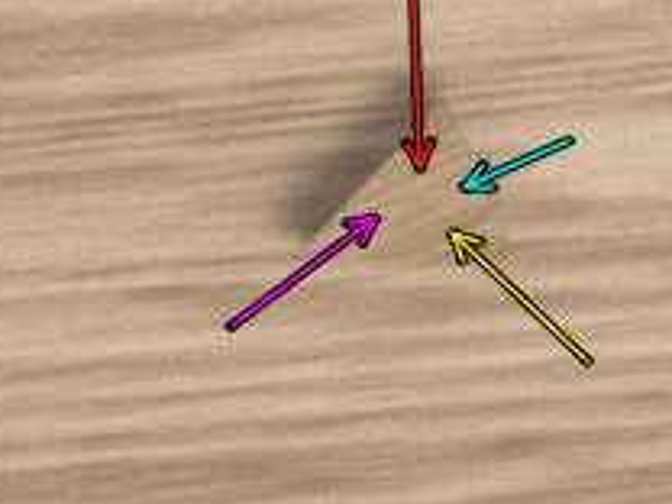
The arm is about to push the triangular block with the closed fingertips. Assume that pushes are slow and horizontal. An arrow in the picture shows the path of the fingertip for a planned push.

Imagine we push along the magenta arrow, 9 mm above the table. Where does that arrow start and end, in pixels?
From (230, 326) to (375, 218)

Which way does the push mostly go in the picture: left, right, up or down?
right

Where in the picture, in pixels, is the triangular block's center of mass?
(420, 204)

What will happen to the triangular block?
It slides, and turns clockwise by about 25° (seen from above).
